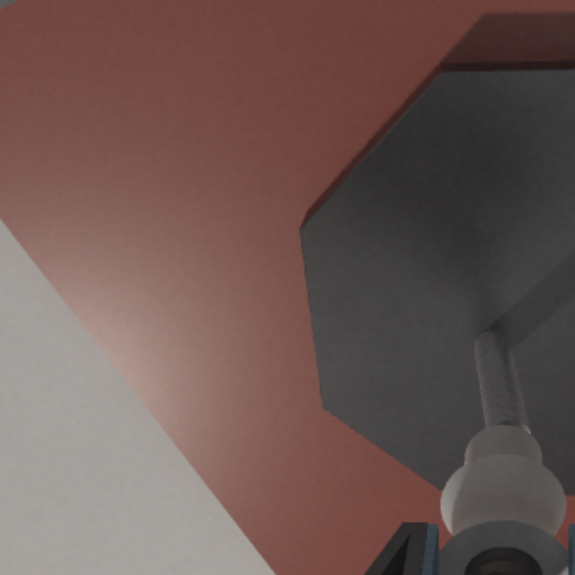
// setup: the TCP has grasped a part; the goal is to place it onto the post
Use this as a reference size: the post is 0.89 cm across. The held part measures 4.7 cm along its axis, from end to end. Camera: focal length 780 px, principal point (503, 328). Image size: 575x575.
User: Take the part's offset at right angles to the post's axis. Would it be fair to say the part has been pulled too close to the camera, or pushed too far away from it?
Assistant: pulled
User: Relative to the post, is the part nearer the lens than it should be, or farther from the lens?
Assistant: Nearer
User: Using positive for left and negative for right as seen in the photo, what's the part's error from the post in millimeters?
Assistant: +1.8 mm
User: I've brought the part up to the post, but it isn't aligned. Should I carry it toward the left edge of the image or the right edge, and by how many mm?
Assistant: The right edge, 1.8 mm
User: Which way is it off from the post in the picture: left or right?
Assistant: Left
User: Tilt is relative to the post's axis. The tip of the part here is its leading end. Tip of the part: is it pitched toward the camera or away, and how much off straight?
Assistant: Away, 3°
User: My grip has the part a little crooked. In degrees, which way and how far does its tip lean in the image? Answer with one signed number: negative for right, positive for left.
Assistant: -6°
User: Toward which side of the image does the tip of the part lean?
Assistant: Right
